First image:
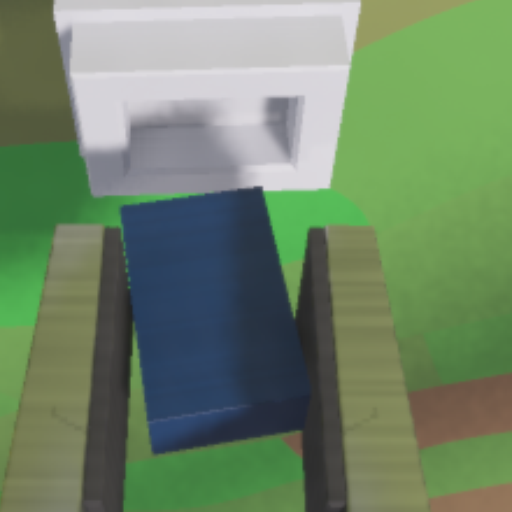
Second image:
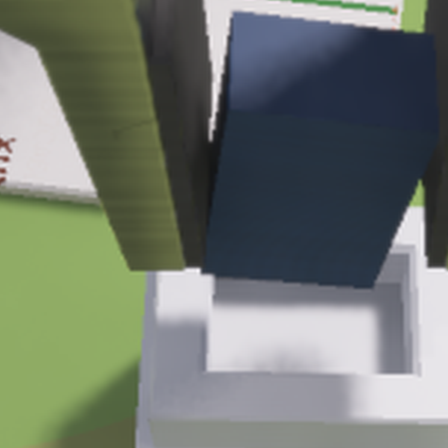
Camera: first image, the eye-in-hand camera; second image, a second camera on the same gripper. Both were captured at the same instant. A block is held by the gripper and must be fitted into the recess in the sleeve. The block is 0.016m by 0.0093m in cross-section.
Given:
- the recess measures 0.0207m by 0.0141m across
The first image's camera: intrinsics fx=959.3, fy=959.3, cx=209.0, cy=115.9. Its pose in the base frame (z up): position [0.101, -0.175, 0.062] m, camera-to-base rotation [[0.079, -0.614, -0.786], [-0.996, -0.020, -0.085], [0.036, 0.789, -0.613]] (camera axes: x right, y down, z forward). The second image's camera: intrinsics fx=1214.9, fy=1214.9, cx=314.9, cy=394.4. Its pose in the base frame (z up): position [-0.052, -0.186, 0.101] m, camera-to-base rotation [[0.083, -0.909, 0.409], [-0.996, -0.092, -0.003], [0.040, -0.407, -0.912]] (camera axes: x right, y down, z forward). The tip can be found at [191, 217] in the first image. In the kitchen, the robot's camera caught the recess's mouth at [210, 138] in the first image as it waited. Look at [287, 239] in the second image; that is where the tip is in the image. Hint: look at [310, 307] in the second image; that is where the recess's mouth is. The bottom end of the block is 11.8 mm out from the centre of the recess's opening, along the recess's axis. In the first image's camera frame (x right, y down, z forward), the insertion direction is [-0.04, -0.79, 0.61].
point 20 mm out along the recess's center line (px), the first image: [217, 284]
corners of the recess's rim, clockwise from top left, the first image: [121, 105], [299, 99], [291, 168], [130, 173]
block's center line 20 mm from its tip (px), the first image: [222, 383]
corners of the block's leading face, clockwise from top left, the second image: [203, 188], [370, 204], [372, 290], [199, 275]
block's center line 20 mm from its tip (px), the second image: [325, 107]
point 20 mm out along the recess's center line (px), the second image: [319, 198]
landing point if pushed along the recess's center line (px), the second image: [285, 299]
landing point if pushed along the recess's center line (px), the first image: [189, 134]
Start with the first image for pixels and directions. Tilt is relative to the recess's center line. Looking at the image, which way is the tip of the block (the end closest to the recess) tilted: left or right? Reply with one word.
left
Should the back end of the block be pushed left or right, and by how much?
Left, 7°
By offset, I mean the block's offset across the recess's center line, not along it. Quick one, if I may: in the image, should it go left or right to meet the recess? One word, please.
right
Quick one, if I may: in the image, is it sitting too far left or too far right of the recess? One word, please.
left
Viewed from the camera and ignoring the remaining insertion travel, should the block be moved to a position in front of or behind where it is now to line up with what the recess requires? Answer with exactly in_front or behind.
behind
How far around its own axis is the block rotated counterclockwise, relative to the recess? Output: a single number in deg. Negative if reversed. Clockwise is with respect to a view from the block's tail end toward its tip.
0
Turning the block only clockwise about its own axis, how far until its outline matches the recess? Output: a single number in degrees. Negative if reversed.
0
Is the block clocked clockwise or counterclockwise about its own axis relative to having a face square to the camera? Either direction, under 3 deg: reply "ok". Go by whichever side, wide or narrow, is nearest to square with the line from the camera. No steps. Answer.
clockwise
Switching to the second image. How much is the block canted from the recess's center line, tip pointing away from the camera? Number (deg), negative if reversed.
0
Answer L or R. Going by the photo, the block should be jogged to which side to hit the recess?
R
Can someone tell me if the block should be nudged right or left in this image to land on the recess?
It should be nudged right.
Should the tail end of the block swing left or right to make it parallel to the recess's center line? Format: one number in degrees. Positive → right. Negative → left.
-7
